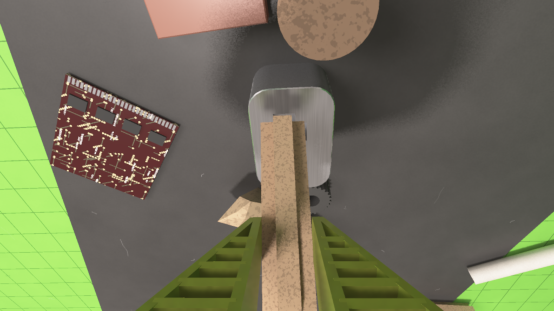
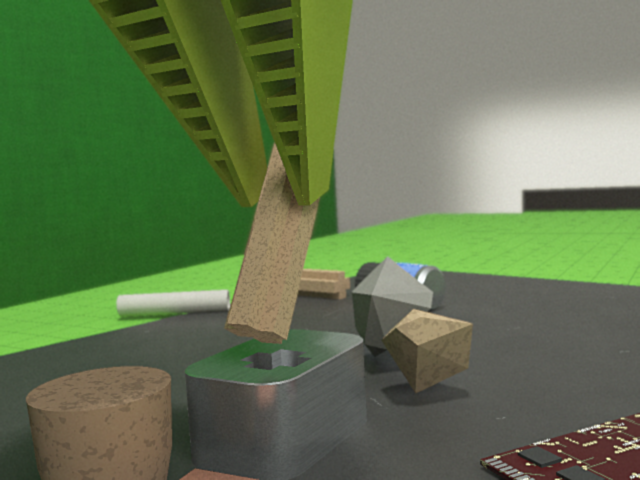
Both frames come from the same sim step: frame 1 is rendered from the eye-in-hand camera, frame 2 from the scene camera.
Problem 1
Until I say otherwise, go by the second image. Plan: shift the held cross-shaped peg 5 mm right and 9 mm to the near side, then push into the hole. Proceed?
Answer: No. That move goes the wrong way. Swing the held cross-shaped peg's back end 17 deg left and 27 deg to the near side, pivoting on its leading end. Shift the held cross-shaped peg 5 mm right and 9 mm to the far side. Then push it straight in.

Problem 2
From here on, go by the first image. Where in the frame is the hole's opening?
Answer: [284, 132]

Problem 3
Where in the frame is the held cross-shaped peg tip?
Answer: [282, 125]

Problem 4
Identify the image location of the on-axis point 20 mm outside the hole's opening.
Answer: [285, 160]

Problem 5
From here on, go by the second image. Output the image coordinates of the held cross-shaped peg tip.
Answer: [255, 333]

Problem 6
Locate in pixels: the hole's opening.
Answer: [275, 359]

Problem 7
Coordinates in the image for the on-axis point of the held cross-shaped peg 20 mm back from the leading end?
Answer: [271, 268]

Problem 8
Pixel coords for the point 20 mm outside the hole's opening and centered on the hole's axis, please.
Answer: [271, 293]

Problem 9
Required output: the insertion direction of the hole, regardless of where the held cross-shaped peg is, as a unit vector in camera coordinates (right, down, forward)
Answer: [0.05, 0.99, 0.10]

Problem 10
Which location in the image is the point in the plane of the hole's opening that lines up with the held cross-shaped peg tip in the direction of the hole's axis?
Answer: [257, 369]

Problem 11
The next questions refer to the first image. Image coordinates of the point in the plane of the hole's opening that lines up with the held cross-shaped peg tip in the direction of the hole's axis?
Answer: [282, 113]

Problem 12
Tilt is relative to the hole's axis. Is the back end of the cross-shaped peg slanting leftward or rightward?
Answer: It slants rightward.

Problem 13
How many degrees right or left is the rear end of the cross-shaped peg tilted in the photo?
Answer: 2° right.

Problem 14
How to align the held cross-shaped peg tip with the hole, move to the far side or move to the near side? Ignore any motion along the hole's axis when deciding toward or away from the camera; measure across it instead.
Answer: Far side

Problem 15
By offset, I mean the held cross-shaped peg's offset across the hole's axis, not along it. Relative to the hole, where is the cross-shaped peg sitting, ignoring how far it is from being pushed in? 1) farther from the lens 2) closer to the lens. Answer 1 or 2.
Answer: 2
